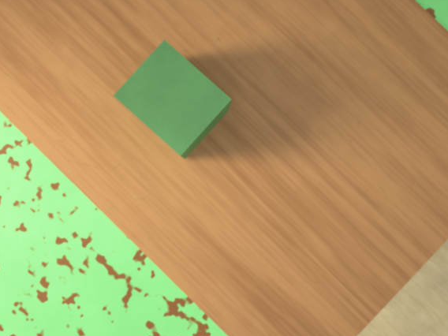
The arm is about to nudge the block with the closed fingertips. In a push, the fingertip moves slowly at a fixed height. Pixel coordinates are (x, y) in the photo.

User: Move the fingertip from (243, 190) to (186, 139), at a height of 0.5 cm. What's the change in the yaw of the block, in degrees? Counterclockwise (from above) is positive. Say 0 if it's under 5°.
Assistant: -22
